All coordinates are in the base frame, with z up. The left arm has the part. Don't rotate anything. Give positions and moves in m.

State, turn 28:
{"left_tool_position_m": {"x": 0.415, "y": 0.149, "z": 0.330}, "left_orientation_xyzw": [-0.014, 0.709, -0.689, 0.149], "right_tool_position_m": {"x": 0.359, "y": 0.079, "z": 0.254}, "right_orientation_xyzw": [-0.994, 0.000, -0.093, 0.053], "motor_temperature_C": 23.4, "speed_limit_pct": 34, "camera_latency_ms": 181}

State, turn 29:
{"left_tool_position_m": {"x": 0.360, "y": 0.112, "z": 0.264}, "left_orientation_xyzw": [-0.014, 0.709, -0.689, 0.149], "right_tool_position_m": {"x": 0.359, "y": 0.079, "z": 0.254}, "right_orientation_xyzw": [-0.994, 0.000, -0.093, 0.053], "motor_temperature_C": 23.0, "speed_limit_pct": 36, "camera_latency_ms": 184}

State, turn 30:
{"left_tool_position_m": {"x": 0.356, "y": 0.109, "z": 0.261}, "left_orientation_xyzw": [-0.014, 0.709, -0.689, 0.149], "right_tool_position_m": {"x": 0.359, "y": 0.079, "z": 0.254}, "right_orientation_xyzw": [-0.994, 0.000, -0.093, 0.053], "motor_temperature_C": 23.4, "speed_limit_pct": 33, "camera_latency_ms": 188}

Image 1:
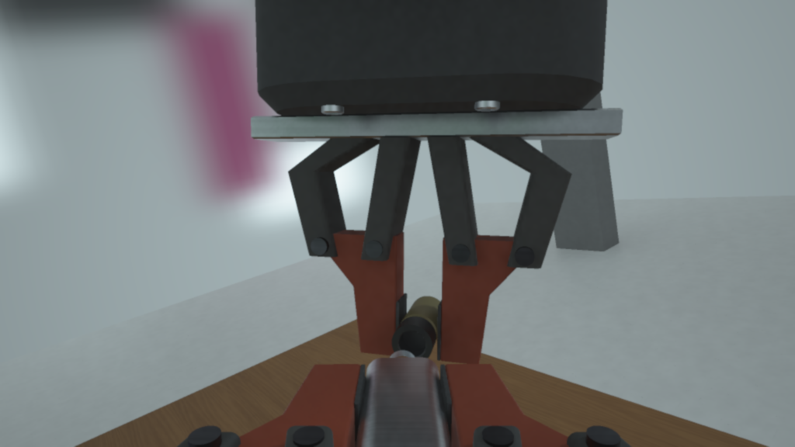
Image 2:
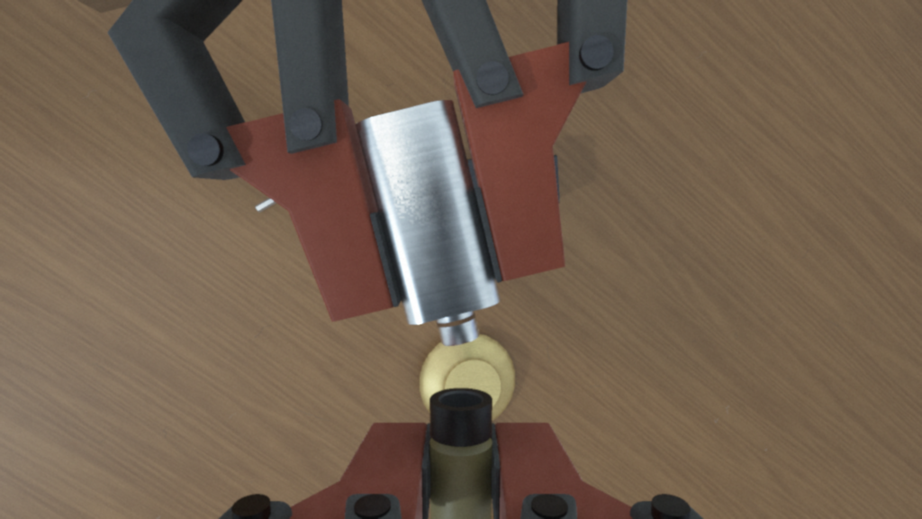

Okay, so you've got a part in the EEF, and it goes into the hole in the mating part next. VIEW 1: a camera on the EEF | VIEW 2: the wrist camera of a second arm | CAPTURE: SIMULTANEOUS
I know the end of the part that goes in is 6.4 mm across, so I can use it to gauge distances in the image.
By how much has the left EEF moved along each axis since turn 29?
{"x": -0.004, "y": -0.003, "z": -0.003}
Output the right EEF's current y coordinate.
0.079 m
